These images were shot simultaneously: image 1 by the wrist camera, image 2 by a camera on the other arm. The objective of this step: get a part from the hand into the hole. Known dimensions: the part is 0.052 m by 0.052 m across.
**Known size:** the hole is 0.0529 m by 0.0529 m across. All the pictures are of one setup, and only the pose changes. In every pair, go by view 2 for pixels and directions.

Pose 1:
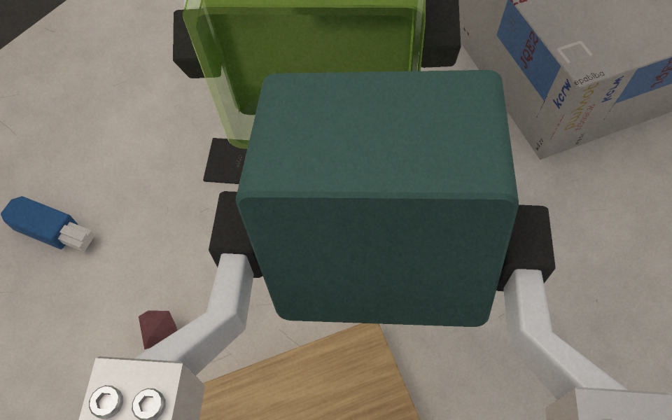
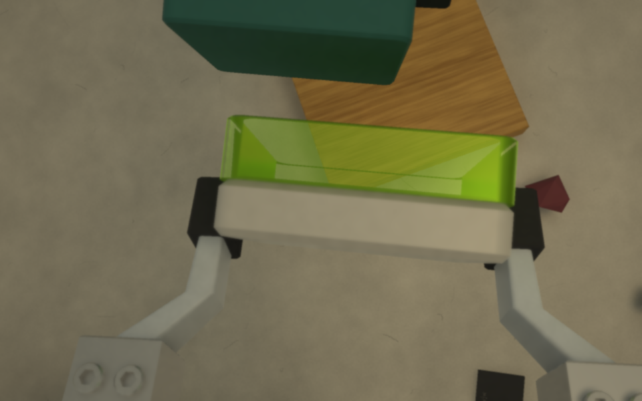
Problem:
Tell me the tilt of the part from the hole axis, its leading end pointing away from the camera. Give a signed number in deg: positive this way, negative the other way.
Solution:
+8
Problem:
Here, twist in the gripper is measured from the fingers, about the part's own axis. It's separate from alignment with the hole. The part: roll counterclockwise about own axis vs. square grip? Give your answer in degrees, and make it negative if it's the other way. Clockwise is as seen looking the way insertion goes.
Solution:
+4
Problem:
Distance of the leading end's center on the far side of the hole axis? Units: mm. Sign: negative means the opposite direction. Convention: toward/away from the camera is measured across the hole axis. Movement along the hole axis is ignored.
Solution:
-0.6
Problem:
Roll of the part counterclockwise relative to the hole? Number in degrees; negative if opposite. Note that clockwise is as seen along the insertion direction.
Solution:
+2
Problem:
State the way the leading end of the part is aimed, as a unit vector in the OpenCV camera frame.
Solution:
[-0.09, 1.00, 0.03]

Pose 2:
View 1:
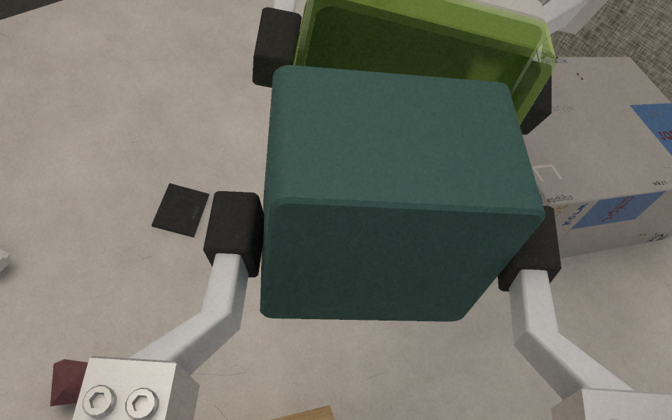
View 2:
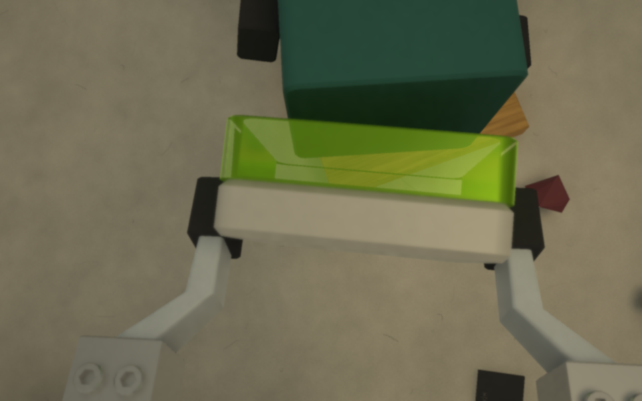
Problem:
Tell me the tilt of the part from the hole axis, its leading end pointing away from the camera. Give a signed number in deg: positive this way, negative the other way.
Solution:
-6
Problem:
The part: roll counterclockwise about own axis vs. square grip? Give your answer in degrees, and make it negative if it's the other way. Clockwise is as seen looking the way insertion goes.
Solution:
-10
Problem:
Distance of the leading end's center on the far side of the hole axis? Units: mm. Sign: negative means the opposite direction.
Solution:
+3.5
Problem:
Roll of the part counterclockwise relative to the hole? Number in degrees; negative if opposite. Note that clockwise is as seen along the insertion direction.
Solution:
+4
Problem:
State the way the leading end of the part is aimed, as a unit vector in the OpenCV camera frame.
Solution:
[0.06, 0.98, -0.21]

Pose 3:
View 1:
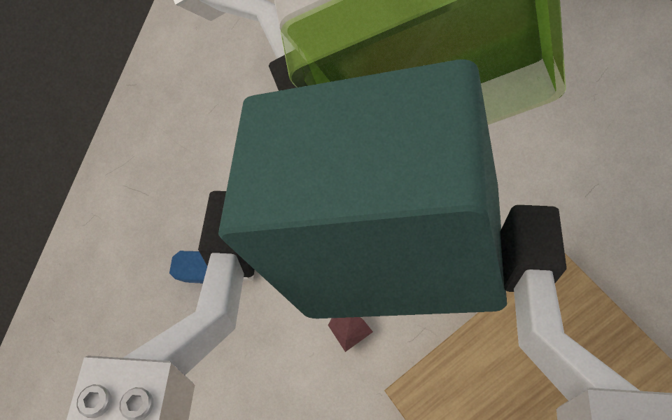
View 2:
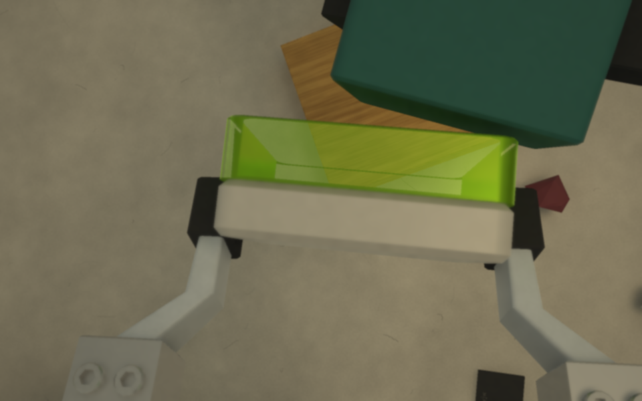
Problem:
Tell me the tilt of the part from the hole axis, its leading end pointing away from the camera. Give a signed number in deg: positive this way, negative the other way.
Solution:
+12
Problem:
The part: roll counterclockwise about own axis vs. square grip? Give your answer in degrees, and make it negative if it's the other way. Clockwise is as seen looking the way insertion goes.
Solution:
+17
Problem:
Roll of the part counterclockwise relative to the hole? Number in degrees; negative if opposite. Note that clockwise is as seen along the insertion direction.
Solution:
-5
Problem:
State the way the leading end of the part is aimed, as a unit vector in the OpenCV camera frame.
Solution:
[-0.27, 0.95, 0.13]

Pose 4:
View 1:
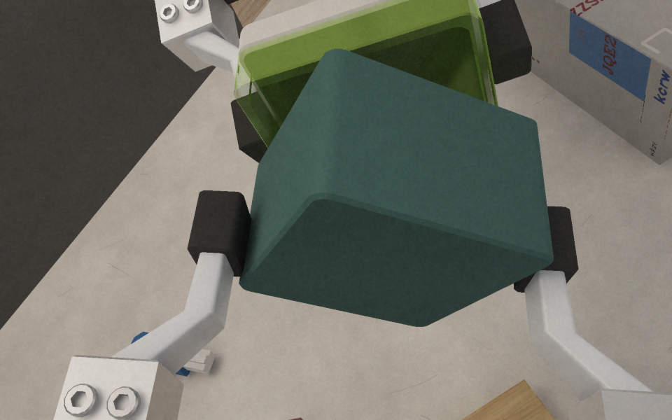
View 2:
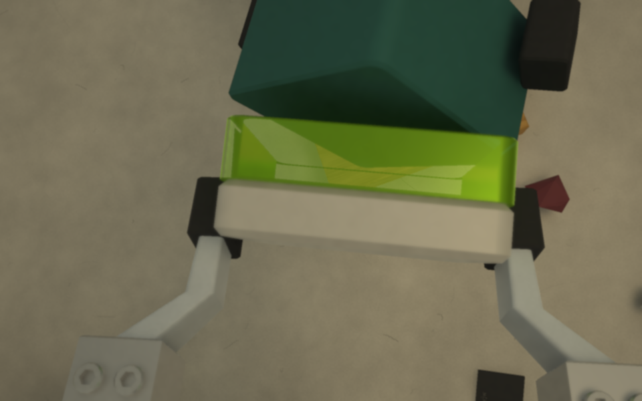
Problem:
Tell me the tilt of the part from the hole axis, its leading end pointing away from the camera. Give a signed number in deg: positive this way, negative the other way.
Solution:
-6
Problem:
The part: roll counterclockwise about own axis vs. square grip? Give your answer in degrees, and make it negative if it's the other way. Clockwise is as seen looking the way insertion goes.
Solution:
-25
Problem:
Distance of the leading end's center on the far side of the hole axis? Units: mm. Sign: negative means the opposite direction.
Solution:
-2.3
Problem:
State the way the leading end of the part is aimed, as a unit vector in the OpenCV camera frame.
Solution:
[-0.25, 0.95, -0.19]

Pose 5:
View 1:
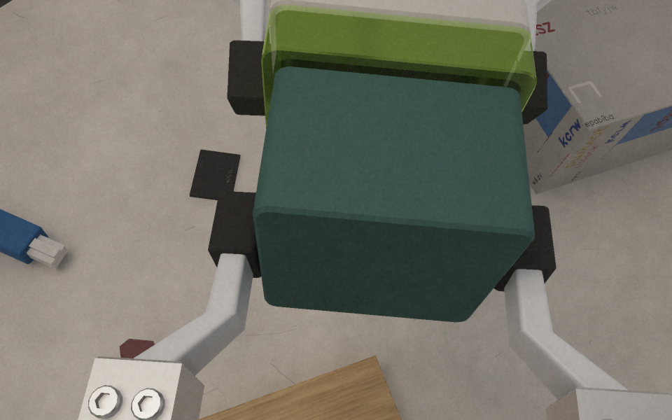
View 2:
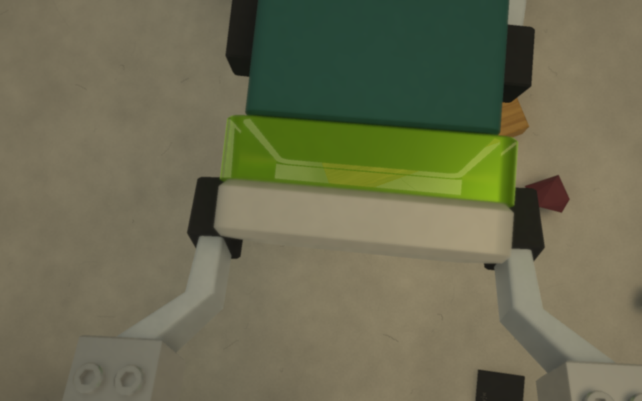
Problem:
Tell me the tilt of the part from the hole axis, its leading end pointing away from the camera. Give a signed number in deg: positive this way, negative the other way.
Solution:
0
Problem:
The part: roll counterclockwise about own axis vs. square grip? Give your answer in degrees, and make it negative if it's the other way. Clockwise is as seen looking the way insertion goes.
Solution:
-5
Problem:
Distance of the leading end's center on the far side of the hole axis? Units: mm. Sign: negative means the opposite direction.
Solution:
-0.2
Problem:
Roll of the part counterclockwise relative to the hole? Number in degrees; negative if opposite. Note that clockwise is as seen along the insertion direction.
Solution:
0
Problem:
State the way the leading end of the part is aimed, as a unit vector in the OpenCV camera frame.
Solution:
[-0.10, 0.99, -0.10]
